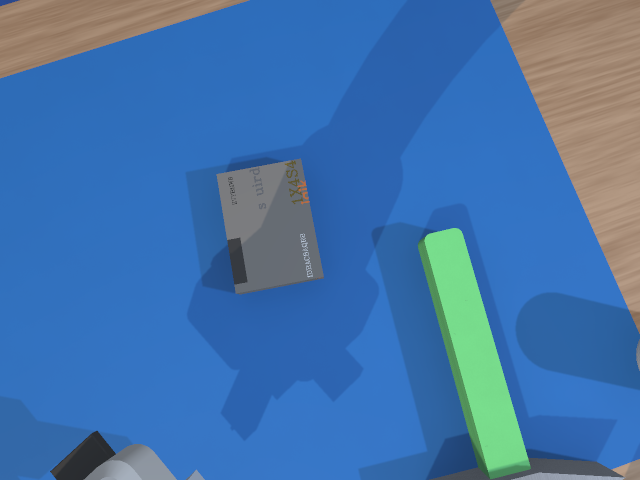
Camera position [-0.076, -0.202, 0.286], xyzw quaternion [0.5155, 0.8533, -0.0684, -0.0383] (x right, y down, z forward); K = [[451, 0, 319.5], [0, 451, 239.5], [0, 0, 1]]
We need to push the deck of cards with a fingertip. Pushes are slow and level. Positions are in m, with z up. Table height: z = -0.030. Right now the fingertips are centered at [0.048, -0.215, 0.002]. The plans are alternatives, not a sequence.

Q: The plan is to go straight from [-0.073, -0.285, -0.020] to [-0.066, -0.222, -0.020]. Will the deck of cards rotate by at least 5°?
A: Yes.

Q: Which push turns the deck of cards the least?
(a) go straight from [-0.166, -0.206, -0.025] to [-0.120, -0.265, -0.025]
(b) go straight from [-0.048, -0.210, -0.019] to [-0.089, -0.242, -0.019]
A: (b)

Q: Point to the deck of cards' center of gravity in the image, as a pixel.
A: [270, 226]

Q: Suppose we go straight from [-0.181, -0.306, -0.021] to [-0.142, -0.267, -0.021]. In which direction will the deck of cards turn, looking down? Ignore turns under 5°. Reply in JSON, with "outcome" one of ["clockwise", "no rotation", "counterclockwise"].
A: {"outcome": "clockwise"}

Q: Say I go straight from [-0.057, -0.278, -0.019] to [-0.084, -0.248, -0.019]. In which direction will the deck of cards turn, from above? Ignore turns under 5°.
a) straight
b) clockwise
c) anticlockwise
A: c

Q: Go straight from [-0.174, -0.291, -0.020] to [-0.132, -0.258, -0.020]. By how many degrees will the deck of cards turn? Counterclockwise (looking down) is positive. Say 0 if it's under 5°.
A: -21
